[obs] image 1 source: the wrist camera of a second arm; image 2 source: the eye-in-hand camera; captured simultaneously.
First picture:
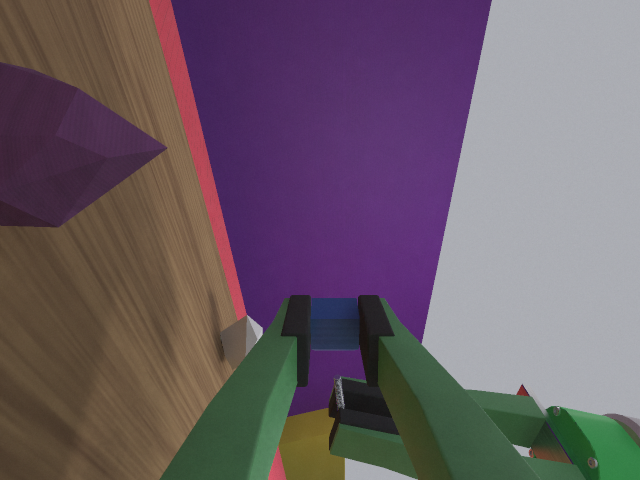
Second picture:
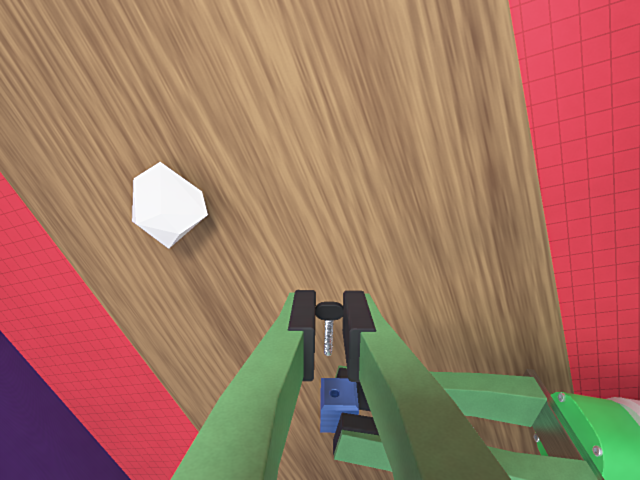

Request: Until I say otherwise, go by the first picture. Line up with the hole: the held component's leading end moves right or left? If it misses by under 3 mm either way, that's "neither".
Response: neither
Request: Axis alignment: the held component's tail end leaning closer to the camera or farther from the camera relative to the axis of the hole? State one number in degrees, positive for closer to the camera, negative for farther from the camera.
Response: -1
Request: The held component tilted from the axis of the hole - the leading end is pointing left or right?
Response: Left
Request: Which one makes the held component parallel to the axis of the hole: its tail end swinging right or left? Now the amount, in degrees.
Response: Left, 6 degrees
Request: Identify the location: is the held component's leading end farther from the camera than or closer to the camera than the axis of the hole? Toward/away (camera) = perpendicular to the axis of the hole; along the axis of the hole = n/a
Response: Farther
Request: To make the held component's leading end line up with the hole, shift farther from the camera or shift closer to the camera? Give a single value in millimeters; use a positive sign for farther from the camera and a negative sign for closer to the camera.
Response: -4.2
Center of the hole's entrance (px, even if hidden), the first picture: (336, 337)
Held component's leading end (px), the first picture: (337, 377)
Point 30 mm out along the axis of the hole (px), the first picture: (336, 388)
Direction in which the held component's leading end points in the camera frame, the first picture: [-0.11, -0.93, -0.35]
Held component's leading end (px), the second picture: (328, 352)
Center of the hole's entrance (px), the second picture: (334, 393)
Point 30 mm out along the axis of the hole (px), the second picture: (337, 345)
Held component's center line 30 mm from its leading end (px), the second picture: (329, 304)
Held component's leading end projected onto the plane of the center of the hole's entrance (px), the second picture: (326, 393)
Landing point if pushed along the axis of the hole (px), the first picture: (337, 332)
